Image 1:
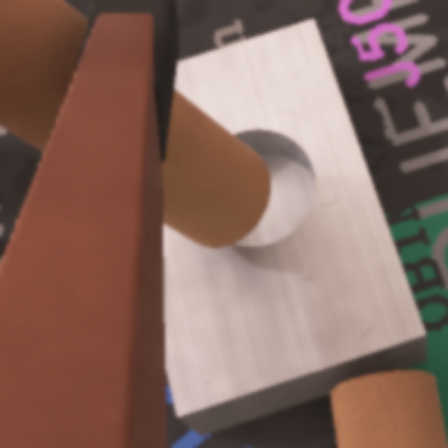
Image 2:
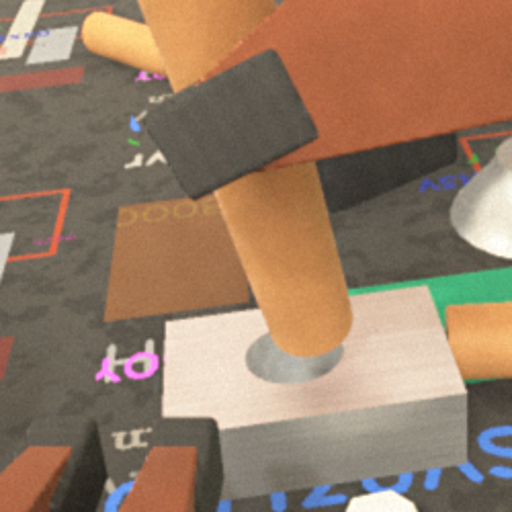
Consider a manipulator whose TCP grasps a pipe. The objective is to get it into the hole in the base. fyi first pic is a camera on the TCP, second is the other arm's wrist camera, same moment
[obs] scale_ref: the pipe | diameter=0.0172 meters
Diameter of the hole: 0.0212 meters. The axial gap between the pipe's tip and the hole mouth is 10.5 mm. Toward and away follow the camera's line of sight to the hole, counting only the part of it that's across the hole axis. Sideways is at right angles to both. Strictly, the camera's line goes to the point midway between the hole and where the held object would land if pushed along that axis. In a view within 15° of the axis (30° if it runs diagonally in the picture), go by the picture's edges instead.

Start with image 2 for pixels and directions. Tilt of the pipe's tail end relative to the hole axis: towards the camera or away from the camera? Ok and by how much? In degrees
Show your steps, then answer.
If it were straight, the pipe would be seen about 56° from end-on
It's seen about 38° from end-on
Its tail end leans 56 - 38 = 18° towards the camera, so its bottom points away from the camera
Answer: towards, 18 degrees
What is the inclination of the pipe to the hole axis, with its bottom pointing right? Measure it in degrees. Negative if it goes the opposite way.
7
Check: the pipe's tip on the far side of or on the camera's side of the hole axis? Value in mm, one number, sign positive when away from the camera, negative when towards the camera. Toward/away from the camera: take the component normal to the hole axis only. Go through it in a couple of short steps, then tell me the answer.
Image 2: bottom at [311, 321], hole at [294, 353]
Image 1: bottom at [223, 195], hole at [254, 186]
Let g be the gap along the axis, d the offset away from image 2's camera, and s the offset to the right in image 2
s ≈ 4.4 mm
In image 2 it looks 5.8 mm out along the axis: 0.82 g + 0.58 d - 0.01 s = 5.8
In image 1 it looks -5.2 mm across the axis (right is positive): 0.99 d - 0.11 s = -5.2
Solving: g = 10.5 mm, d = -4.8 mm
Answer: -4.8
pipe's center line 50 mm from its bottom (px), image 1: [27, 60]
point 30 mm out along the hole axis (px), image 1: [224, 113]
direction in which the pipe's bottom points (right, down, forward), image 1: [0.44, 0.46, 0.77]
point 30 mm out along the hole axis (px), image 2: [275, 226]
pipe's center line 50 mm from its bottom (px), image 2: [248, 127]
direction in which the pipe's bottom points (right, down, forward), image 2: [0.14, 0.47, 0.87]
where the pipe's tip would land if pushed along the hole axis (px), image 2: [316, 363]
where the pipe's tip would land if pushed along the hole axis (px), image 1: [234, 217]
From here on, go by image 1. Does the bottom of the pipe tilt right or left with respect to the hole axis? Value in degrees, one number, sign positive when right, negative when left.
17
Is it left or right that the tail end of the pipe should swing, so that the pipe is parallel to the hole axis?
right
